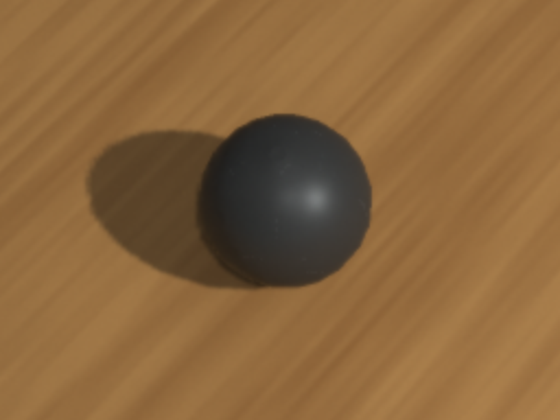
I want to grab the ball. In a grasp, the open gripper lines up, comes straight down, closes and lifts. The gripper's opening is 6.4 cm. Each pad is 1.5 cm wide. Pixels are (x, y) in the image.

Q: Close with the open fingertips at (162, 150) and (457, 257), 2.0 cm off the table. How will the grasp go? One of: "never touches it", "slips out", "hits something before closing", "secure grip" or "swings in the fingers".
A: secure grip
